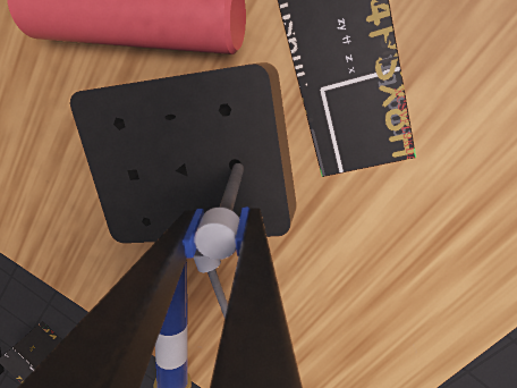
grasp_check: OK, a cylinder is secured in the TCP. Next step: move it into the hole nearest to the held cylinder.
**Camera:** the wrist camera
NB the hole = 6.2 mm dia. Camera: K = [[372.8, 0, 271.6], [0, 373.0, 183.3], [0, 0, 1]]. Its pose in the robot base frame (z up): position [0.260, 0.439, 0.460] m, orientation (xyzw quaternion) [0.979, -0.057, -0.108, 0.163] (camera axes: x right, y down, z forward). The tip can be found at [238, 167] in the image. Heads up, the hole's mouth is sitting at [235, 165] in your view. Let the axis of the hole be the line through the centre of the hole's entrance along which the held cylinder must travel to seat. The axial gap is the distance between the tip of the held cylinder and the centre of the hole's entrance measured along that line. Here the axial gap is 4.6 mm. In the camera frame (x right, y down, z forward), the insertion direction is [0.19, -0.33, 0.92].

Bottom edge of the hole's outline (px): [235, 171]
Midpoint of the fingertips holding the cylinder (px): [223, 215]
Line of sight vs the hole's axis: 24°
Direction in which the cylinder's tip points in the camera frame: [0.04, -0.44, 0.90]
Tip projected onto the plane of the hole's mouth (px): [241, 164]
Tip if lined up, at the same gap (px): [232, 168]
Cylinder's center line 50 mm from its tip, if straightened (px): [197, 211]
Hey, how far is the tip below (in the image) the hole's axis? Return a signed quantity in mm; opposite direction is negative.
0
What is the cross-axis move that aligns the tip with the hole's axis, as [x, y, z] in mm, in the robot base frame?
[-3.0, 0.0, 0.0]
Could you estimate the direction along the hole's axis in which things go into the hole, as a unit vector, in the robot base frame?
[0.00, 0.00, -1.00]
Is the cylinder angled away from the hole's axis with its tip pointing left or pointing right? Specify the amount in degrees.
Left, 9°
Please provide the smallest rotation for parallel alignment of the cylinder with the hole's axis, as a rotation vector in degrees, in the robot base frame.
[-8, -8, 0]
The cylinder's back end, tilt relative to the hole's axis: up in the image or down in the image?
Down
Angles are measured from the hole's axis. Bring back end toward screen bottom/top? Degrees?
Toward screen top, 7°
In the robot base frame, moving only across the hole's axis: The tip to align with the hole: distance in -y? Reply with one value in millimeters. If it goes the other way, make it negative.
0
